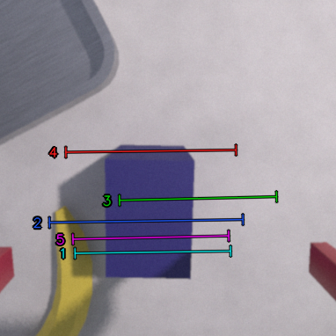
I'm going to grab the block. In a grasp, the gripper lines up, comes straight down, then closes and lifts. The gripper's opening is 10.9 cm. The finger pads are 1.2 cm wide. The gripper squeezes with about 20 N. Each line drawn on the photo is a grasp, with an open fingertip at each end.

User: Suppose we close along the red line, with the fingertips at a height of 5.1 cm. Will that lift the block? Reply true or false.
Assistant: true
